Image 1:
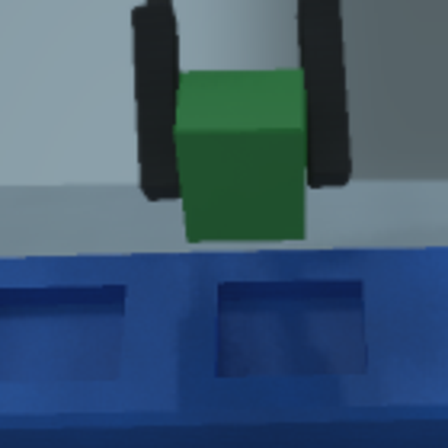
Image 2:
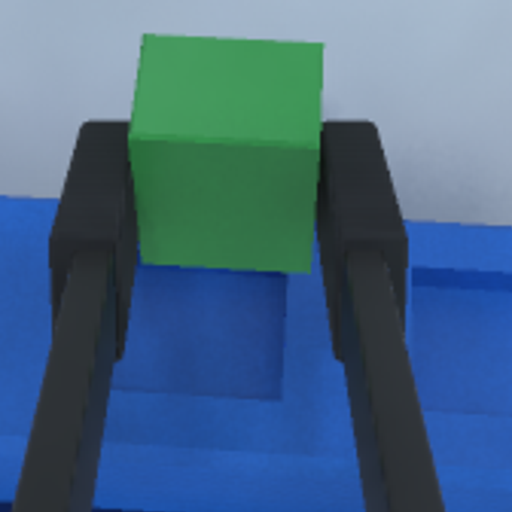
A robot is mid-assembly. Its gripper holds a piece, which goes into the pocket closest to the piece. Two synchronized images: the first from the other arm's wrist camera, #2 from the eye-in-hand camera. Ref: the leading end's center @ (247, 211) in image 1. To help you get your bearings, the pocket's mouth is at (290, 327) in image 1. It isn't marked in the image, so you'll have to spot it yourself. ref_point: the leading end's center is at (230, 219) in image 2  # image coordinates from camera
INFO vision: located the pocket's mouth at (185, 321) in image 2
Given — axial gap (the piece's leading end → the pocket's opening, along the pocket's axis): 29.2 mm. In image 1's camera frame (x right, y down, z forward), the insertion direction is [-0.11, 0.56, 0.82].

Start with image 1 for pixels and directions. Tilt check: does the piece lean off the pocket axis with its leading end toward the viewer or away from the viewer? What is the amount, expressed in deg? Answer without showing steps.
0 degrees
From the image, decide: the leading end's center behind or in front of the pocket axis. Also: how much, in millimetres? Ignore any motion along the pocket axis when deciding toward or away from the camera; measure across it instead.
2.2 mm behind
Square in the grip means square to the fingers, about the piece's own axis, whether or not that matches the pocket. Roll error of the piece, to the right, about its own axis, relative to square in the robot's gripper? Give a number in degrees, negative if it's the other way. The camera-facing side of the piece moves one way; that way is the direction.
-4
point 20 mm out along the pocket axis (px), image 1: (286, 255)
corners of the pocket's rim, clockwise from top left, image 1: (218, 282), (363, 279), (366, 373), (214, 377)
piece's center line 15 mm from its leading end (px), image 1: (243, 147)
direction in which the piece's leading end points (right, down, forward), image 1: [-0.11, 0.56, 0.82]
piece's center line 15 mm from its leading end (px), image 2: (229, 145)
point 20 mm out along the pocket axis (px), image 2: (181, 243)
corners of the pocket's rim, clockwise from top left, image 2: (97, 246), (288, 258), (281, 401), (76, 387)
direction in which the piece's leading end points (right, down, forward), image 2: [0.01, 0.63, 0.78]
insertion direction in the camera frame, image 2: [0.00, 0.63, 0.78]
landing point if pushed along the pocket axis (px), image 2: (230, 336)
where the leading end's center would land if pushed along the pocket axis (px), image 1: (256, 319)
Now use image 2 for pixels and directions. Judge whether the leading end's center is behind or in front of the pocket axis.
in front
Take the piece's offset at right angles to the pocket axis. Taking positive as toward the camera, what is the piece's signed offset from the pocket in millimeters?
+2.4 mm
